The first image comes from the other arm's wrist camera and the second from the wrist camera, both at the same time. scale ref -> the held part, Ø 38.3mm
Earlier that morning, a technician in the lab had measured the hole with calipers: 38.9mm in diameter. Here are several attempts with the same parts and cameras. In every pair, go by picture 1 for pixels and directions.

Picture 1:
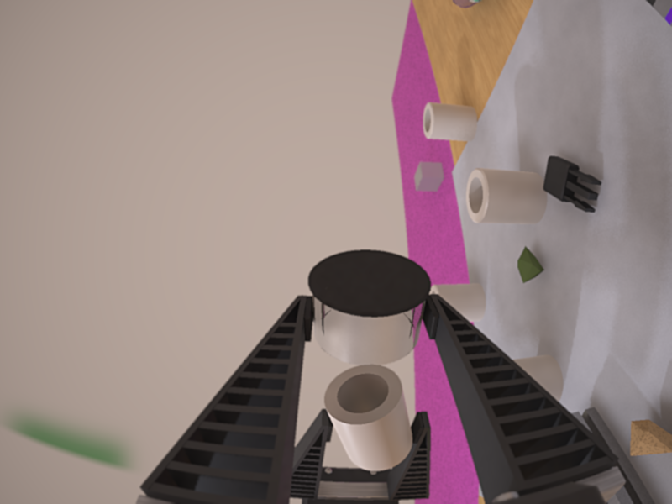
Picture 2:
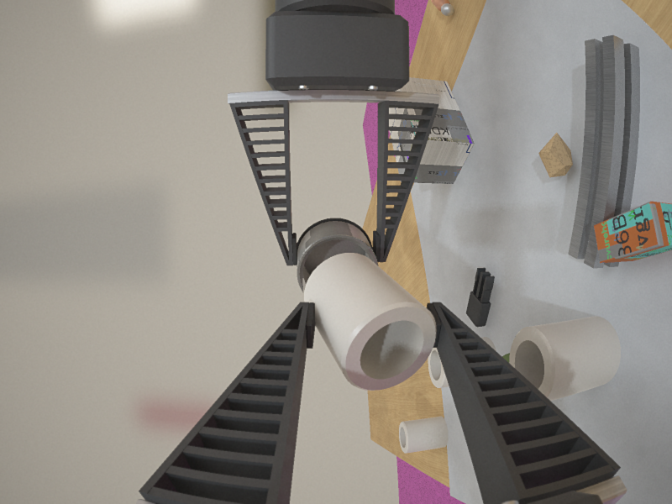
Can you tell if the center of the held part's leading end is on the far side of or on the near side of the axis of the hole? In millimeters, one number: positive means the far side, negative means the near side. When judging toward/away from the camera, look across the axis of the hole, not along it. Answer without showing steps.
-7.2
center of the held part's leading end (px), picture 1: (362, 392)
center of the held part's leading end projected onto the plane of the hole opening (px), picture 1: (366, 340)
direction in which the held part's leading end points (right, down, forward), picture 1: [-0.25, -0.87, -0.43]
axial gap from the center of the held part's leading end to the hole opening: 34.1 mm

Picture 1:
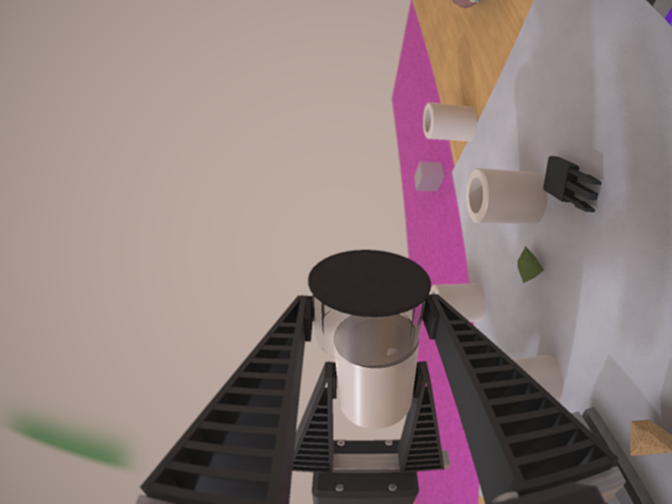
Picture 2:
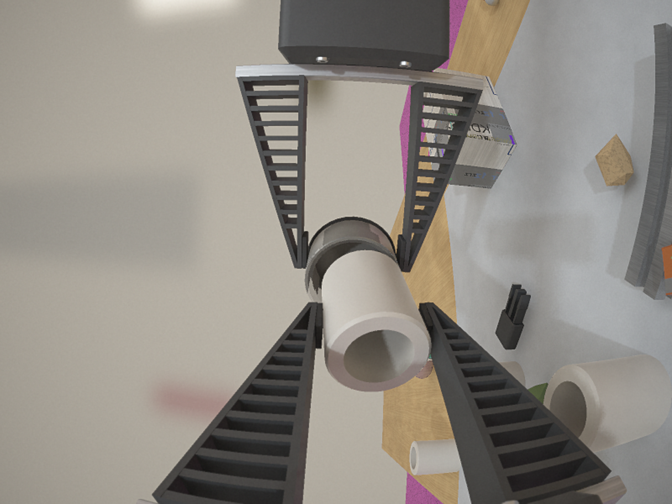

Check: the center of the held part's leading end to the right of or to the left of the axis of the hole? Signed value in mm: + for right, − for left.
4.4

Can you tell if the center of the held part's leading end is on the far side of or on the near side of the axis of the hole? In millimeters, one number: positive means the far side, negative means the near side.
0.9
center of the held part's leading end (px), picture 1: (376, 336)
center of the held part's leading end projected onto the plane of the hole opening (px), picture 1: (377, 328)
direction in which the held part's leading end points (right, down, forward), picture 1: [-0.07, -0.87, -0.49]
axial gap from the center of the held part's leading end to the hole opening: 4.5 mm

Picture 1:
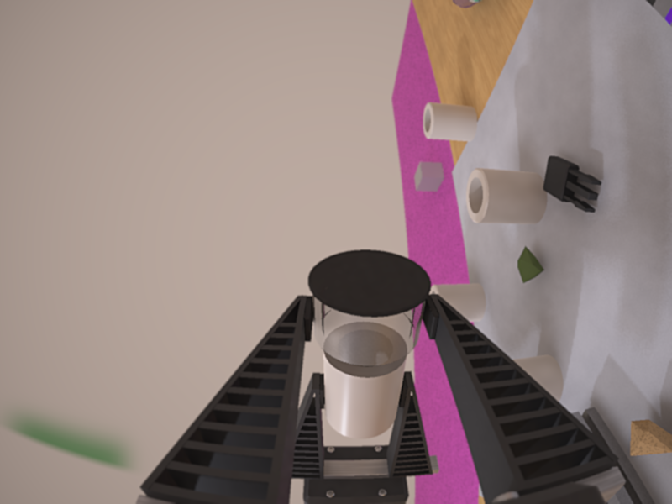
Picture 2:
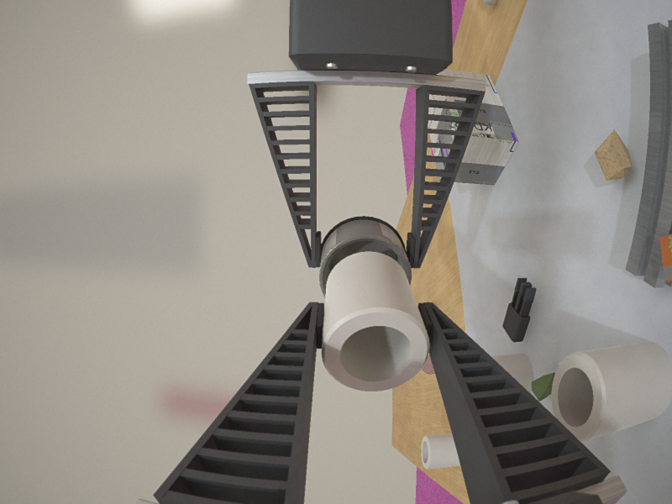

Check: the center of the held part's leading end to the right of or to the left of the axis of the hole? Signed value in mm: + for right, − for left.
0.0

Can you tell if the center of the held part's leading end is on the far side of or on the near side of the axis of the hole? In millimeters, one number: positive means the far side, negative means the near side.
0.0
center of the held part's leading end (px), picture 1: (365, 347)
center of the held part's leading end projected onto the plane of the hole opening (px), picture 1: (366, 329)
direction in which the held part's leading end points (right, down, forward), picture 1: [0.00, -0.89, -0.45]
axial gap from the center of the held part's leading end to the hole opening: 10.6 mm

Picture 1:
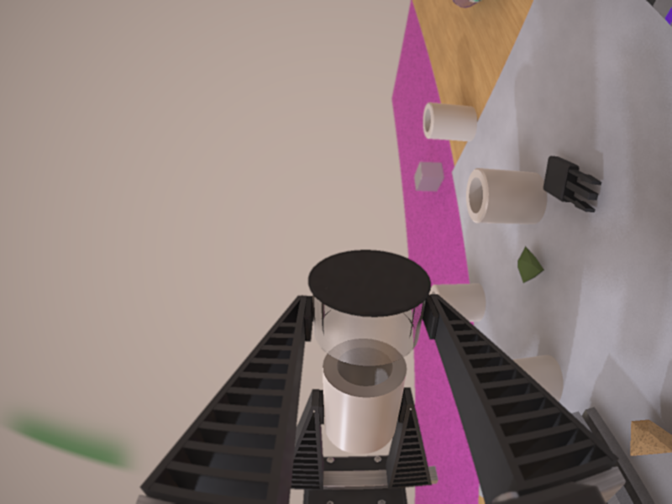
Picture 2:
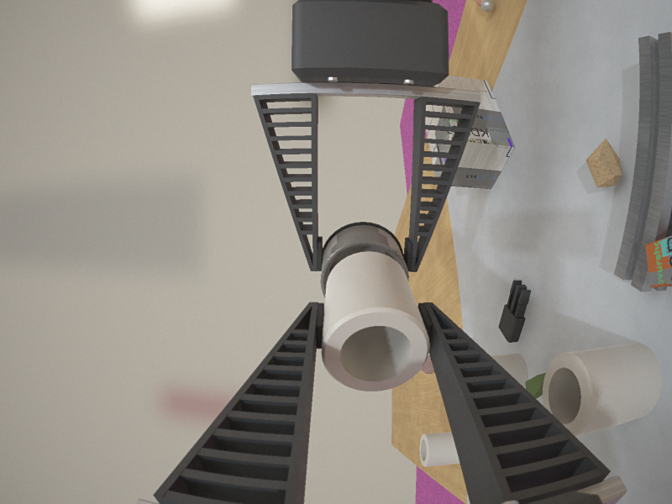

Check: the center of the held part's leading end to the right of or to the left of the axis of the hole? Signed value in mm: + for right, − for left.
0.3

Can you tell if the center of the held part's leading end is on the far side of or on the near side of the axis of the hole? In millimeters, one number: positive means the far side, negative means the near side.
-5.3
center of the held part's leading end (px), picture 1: (364, 365)
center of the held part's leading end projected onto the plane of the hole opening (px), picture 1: (366, 337)
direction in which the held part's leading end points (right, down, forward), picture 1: [0.00, -0.89, -0.45]
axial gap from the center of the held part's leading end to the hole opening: 17.2 mm

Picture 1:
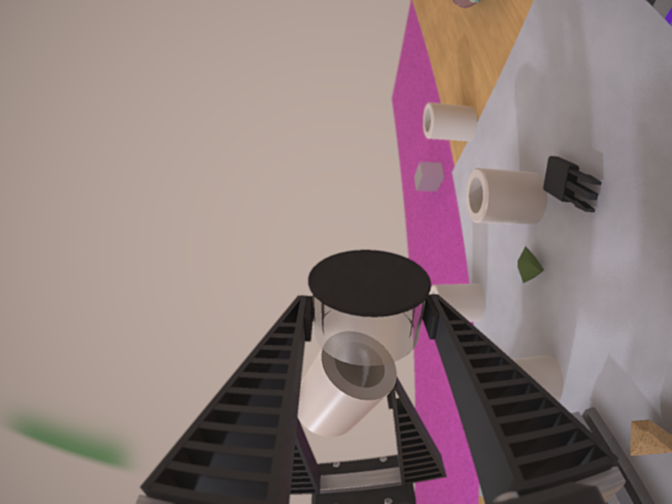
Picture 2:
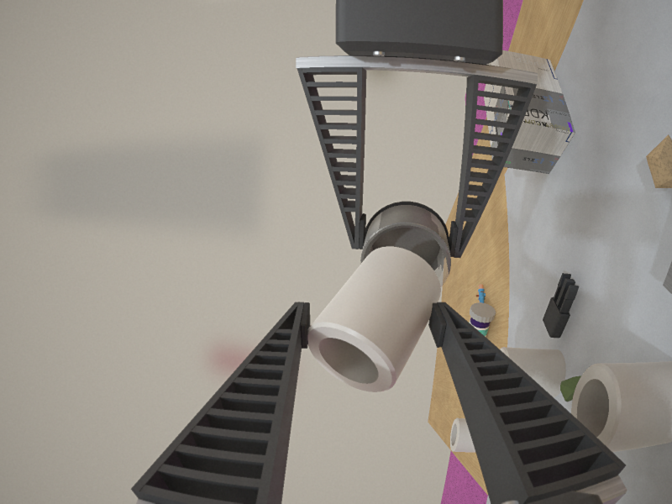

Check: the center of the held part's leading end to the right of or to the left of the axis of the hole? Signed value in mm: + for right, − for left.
-1.9

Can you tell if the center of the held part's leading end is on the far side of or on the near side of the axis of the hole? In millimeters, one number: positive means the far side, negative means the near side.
-2.1
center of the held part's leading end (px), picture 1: (360, 363)
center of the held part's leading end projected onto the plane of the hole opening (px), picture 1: (362, 332)
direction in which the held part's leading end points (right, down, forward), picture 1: [0.35, -0.73, -0.58]
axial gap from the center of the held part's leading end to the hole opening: 19.4 mm
